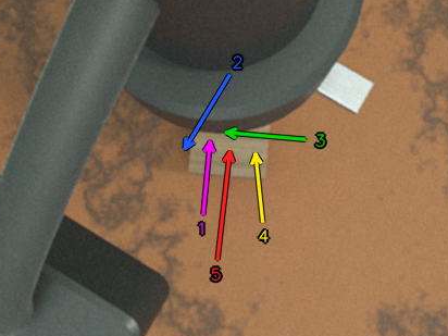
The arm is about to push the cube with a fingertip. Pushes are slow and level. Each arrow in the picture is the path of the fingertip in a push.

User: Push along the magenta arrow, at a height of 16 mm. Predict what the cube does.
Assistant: It slides, and turns clockwise by about 40° (seen from above).

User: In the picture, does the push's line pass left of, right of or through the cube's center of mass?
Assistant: Left of it

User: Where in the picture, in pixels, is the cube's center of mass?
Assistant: (231, 141)
